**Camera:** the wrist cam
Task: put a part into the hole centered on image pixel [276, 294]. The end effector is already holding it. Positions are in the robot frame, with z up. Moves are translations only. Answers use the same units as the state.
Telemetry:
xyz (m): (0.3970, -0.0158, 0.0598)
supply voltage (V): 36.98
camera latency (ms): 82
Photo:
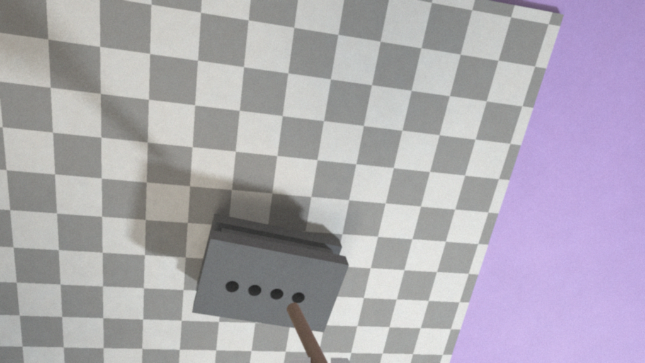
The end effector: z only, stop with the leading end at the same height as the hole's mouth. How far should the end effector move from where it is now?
(0.0000, 0.0000, -0.0155)
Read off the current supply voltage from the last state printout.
36.98 V
